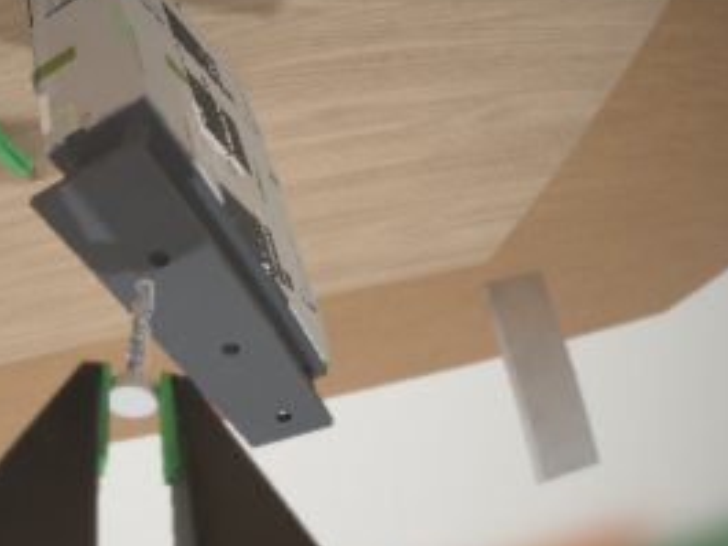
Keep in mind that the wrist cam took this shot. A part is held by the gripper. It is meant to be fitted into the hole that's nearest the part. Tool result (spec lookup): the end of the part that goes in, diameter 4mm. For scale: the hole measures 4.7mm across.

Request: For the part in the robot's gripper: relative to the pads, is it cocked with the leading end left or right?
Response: Right
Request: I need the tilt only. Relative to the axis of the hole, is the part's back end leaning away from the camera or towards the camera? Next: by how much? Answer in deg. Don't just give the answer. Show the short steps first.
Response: If it were straight, the part would be seen about 43° from end-on
It's seen about 43° from end-on
Its back end leans 43 - 43 = 0°
Answer: 0 deg
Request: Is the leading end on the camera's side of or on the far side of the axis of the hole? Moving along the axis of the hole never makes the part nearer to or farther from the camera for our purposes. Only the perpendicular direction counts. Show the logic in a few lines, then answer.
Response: Leading end at [145, 285], hole at [159, 259]
Gap along the axis ≈ 5.8 mm
Pushed straight in, it lands at [147, 267]
Its miss has a component of 9.5 px away from the camera
Scale that way ≈ 3.42 px/mm
Offset = 9.5 / 3.42 = 2.8 mm
Answer: Far side
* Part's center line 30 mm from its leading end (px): [131, 397]
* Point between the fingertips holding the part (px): [134, 375]
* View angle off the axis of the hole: 40 deg
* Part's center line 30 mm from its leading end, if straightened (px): [131, 397]
